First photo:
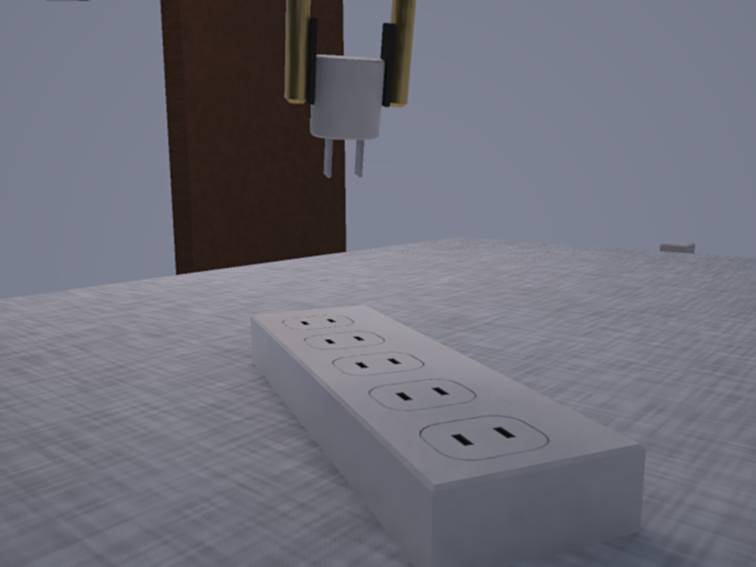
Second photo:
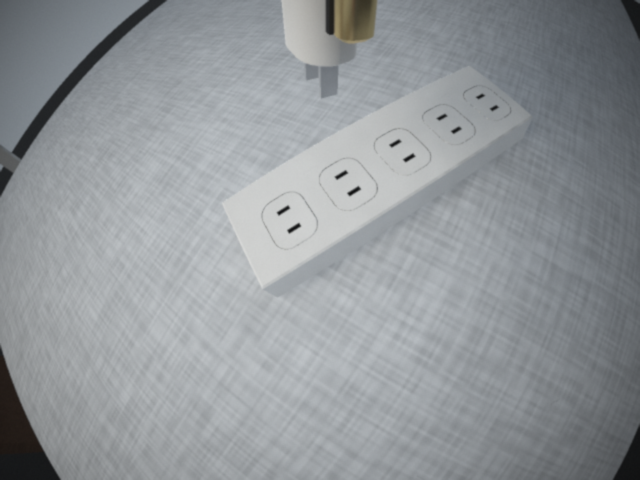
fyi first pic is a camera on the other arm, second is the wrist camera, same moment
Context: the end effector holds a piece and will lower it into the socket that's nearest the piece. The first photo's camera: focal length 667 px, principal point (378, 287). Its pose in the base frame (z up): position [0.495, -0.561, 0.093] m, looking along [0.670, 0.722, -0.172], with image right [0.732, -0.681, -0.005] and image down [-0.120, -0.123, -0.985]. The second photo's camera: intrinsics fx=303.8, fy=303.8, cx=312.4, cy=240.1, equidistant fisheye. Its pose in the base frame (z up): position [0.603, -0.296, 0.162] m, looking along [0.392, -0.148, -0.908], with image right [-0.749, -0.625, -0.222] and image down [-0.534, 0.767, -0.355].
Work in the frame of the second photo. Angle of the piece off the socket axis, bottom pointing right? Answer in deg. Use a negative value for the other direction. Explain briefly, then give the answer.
Bottom at (320, 86)
30 mm back along its center line: (319, 9)
If it were straight, that would be at (299, 15)
The difference has a component of 21.1 px right
At about 3.39 px/mm, that's 21.1 / 3.39 = 6.2 mm
Its back end leans asin(6.2 / 30) = 12° that way, so its bottom points left
Answer: -12
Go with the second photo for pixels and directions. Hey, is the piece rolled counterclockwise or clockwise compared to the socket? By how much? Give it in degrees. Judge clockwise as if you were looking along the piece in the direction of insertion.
clockwise, 5°
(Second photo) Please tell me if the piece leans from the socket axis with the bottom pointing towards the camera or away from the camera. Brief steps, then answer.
If it were straight, the piece would be seen about 51° from end-on
It's seen about 56° from end-on
Its back end leans 56 - 51 = 5° away from the camera, so its bottom points towards the camera
Answer: towards
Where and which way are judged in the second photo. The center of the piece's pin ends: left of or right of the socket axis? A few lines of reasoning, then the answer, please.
Bottom at (320, 86), socket at (347, 182)
Gap along the axis ≈ 67.1 mm
Pushed straight in, it lands at (345, 182)
Its miss has a component of 1.7 px left
Scale that way ≈ 1.87 px/mm
Offset = 1.7 / 1.87 = 0.9 mm
Answer: left
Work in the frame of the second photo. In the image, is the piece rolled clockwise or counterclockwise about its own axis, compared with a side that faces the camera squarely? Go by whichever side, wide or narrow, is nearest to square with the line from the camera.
counterclockwise
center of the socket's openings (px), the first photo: (344, 340)
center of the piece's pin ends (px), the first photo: (342, 175)
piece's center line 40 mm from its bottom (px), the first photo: (348, 71)
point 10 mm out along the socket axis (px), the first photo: (344, 316)
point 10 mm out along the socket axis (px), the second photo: (345, 172)
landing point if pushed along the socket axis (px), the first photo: (345, 339)
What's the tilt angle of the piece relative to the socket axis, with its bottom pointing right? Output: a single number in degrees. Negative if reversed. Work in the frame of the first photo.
-4
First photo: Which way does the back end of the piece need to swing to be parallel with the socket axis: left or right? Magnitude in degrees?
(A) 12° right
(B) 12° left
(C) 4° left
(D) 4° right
C
